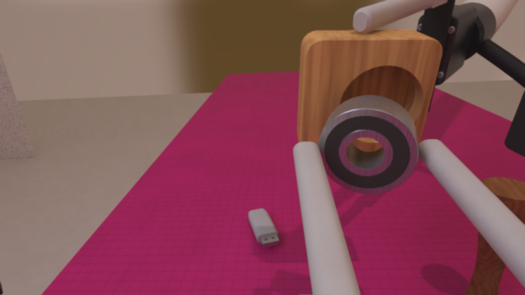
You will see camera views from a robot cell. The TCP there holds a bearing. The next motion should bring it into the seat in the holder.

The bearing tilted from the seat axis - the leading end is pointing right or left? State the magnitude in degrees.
20 deg right
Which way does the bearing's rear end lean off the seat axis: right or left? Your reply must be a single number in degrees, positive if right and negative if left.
-20
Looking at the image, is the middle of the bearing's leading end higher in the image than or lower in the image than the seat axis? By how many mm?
9 mm lower
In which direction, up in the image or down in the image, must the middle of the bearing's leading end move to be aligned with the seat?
Up
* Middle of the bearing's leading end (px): (368, 137)
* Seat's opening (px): (380, 106)
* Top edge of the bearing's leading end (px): (375, 95)
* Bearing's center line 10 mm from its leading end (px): (366, 146)
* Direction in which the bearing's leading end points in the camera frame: [0.35, -0.45, 0.82]
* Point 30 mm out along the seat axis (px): (401, 131)
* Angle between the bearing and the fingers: 20 deg
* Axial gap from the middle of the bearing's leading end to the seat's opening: 17 mm
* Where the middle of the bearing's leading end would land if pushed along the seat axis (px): (359, 122)
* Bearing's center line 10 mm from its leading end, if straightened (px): (374, 146)
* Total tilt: 20 deg
